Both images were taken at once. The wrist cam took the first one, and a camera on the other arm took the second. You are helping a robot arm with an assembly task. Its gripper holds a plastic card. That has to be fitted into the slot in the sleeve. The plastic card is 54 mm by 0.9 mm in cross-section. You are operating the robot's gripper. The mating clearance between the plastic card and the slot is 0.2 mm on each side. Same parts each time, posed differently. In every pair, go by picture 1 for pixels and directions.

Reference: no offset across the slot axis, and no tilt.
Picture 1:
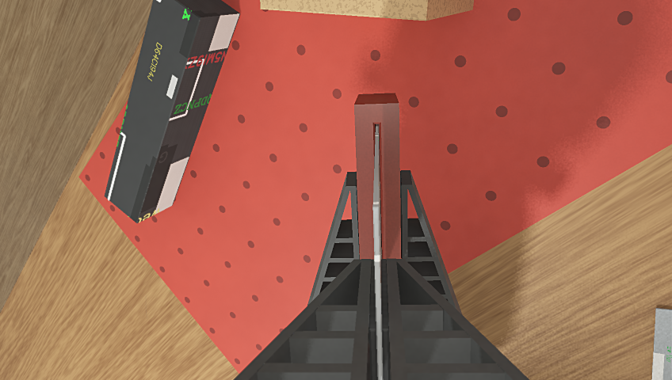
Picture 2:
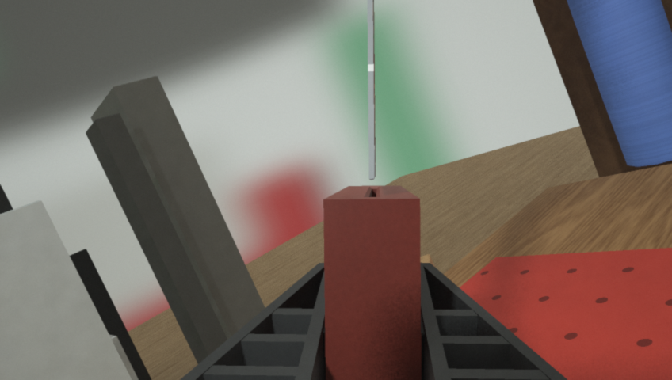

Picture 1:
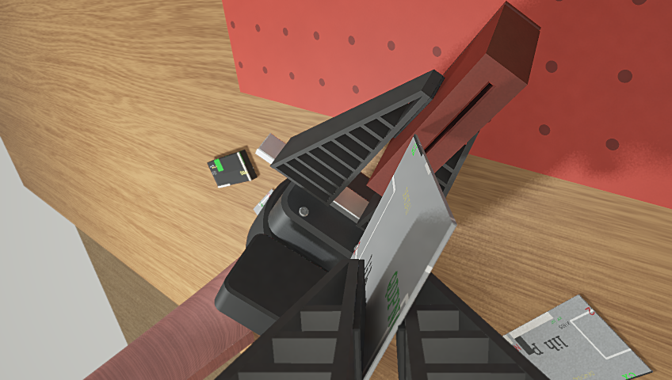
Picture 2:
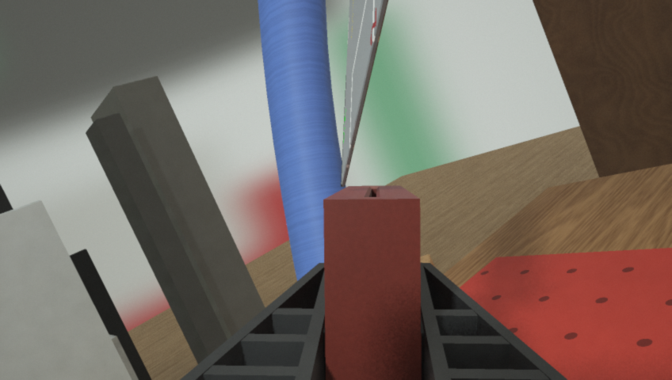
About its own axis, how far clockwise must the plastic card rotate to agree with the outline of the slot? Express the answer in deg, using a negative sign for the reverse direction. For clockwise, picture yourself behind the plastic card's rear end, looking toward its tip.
10
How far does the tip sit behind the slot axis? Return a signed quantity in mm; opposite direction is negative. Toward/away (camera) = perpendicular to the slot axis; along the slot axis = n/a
22.7
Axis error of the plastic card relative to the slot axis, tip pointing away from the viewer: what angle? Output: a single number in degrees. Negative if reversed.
30
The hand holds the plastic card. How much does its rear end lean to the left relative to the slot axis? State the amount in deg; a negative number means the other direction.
-9
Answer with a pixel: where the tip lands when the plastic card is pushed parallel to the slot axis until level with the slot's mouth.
(391, 179)
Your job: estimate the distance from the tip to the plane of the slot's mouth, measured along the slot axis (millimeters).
14.6 mm

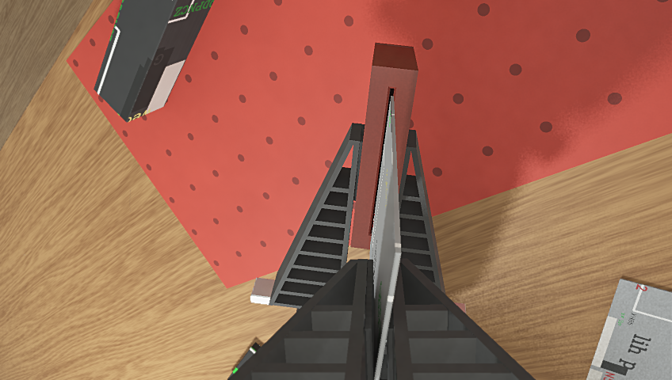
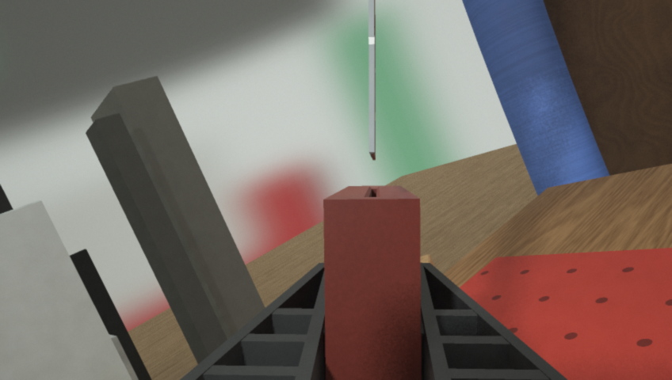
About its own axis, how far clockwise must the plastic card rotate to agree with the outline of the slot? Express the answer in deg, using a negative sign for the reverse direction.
0
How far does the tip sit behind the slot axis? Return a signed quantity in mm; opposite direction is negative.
0.0
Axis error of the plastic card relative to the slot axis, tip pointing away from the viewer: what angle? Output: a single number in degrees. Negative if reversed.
0
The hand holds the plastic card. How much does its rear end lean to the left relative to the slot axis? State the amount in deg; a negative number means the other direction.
0
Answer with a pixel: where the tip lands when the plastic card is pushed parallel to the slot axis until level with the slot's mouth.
(381, 166)
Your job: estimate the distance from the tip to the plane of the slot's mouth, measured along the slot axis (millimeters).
7.1 mm

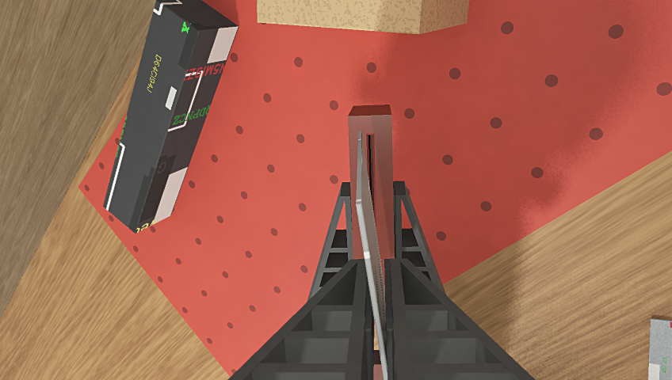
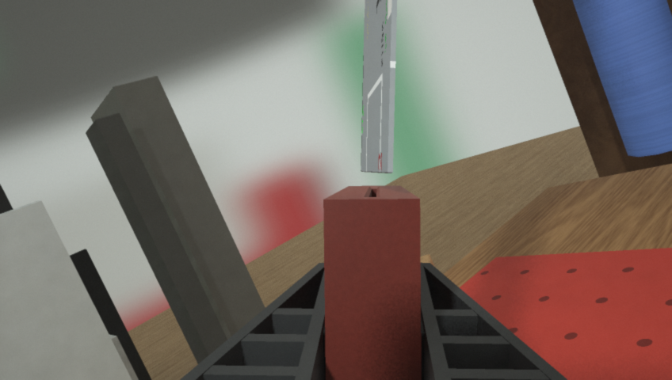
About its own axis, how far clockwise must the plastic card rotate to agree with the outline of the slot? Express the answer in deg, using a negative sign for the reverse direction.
7
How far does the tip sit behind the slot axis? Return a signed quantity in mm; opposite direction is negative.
-2.5
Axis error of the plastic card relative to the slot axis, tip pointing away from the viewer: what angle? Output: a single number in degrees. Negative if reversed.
0
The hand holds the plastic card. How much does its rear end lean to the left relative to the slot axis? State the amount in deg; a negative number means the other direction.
-2
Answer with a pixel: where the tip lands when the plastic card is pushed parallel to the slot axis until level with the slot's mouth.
(372, 206)
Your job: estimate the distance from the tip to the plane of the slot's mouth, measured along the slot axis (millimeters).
3.9 mm

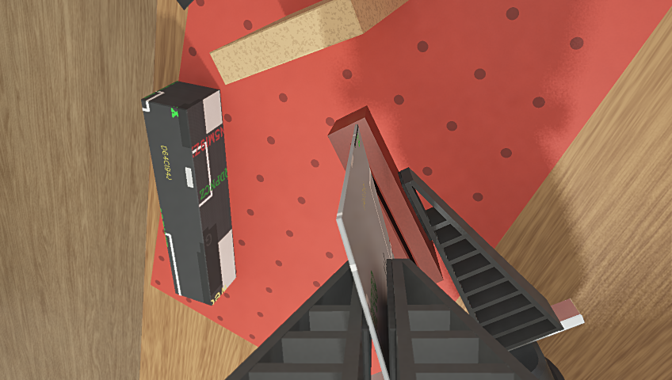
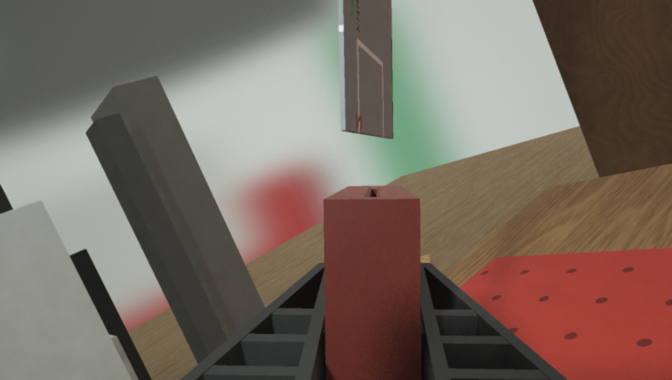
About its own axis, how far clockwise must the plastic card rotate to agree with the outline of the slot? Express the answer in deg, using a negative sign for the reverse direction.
-11
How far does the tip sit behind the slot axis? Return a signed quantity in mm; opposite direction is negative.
-7.3
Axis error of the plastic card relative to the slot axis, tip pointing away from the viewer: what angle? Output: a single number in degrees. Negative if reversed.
-2
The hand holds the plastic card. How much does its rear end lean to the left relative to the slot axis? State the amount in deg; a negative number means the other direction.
0
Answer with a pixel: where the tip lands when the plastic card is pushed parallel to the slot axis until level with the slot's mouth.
(377, 191)
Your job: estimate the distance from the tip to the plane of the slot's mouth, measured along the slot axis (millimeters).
12.3 mm
